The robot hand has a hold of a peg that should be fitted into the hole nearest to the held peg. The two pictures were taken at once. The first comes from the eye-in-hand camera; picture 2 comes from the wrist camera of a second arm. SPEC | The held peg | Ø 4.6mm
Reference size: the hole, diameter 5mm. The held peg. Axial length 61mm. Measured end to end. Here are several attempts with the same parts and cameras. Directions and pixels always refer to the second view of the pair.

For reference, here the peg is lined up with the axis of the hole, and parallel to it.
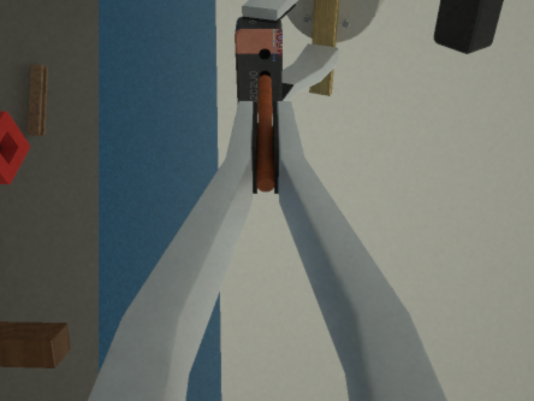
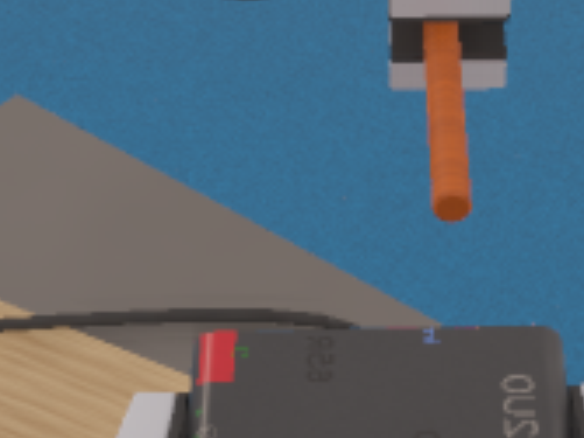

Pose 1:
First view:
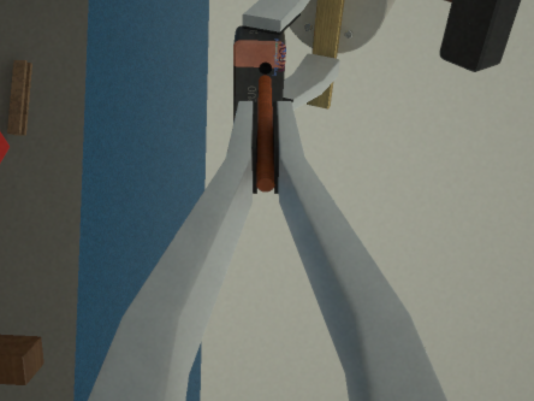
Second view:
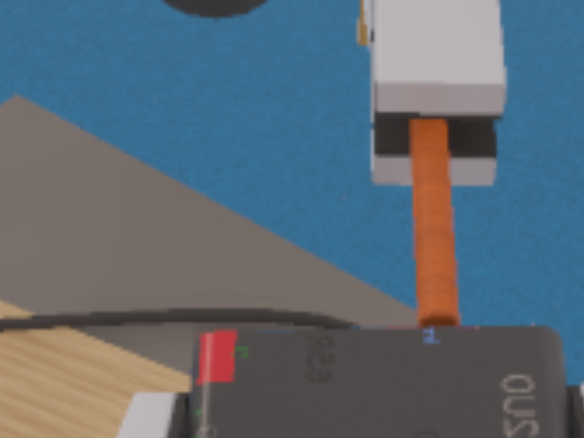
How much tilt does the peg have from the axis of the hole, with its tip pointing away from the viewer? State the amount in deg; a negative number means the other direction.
0
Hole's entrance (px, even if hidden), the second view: [462, 366]

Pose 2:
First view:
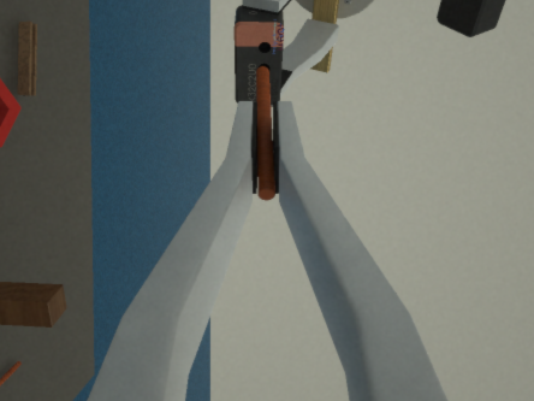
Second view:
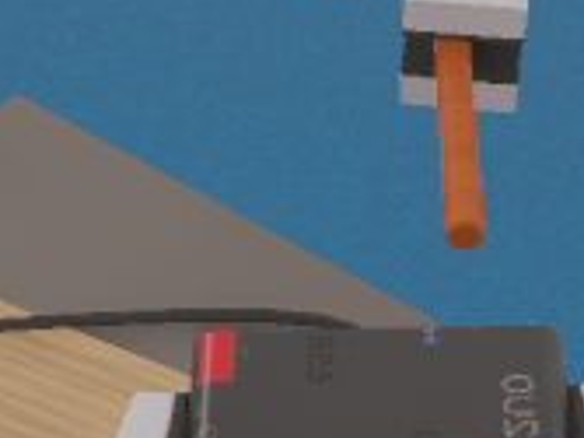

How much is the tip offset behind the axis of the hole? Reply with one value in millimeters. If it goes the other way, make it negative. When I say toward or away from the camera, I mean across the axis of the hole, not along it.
1

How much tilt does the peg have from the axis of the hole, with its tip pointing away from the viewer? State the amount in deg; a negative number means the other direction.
1
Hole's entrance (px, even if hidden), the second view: [462, 366]
